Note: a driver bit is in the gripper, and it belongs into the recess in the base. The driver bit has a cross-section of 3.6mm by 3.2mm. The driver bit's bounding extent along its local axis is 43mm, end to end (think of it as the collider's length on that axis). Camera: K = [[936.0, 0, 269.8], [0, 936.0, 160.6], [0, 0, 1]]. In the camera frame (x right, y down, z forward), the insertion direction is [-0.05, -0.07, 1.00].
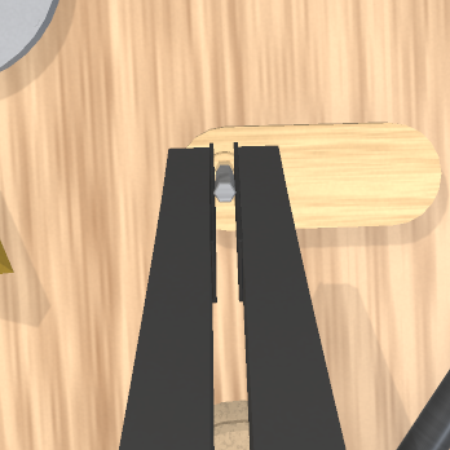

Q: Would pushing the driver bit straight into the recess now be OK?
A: Yes. It's lined up and straight, so slide it straight in.
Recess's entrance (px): (224, 169)
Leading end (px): (224, 172)
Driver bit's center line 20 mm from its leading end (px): (224, 180)
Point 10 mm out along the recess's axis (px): (224, 173)
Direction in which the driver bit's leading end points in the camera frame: [-0.05, -0.06, 1.00]
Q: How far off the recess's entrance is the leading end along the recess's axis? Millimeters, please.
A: Hard to tell from nearly end-on: probably 0 to 12 mm. A look from the side would help.
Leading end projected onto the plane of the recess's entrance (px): (224, 170)
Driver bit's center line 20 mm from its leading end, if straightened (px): (224, 180)
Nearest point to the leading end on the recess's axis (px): (224, 172)
